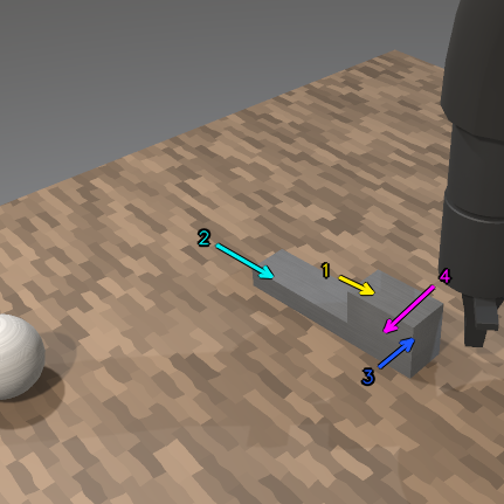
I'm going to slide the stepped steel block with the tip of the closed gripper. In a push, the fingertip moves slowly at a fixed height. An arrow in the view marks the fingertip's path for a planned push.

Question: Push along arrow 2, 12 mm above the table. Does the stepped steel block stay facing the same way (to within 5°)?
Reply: Yes.
